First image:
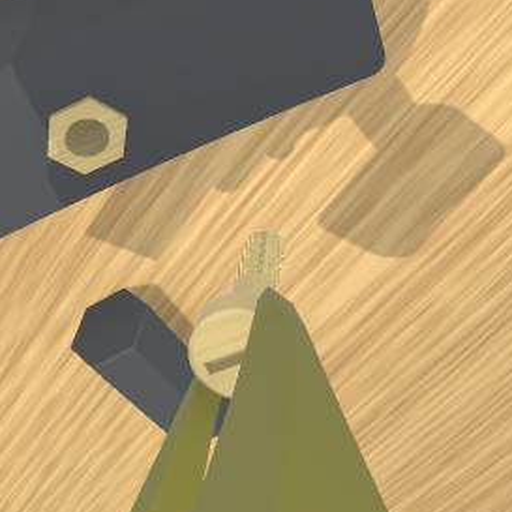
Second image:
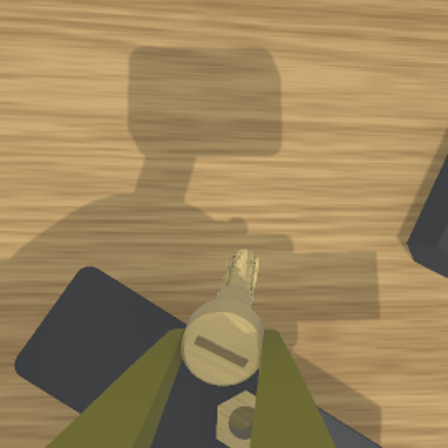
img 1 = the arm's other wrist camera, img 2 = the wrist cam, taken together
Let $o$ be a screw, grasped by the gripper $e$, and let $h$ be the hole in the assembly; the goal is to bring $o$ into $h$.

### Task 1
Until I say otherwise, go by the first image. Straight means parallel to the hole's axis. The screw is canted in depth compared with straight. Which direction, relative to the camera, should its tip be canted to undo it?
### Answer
Toward the camera
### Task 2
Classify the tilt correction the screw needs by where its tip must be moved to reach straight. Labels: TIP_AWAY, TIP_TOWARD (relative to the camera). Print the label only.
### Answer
TIP_TOWARD
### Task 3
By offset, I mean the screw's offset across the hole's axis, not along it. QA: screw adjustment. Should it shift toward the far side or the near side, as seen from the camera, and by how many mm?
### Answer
Near side, 30.1 mm
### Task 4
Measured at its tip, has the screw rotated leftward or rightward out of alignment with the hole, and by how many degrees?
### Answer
Rightward, 14°
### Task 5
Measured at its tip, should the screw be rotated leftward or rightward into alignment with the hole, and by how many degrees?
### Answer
Leftward, 14°
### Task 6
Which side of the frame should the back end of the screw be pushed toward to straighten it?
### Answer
Right
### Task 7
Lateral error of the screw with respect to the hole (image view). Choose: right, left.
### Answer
Right
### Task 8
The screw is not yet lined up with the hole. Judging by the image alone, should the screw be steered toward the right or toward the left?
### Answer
Toward the left
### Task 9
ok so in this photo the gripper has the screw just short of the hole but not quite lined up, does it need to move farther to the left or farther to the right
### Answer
farther to the left
